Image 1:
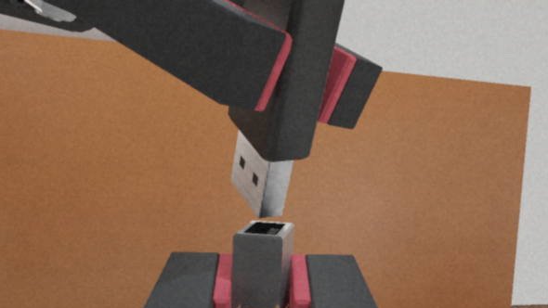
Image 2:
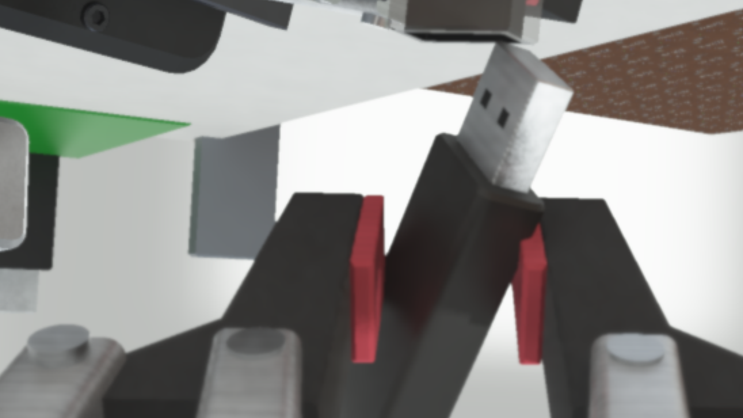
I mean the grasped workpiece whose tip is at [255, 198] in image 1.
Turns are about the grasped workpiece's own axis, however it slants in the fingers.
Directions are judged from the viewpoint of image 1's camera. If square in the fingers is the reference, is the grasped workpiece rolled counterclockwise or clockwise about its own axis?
clockwise

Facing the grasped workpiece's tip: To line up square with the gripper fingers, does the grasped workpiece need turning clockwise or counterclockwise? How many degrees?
clockwise, 20 degrees

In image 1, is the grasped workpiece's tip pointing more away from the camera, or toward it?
away

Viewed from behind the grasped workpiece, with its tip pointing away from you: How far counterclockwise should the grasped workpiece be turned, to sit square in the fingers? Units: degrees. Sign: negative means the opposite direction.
20

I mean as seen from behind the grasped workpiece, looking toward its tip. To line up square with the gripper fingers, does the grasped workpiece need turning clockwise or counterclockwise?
counterclockwise
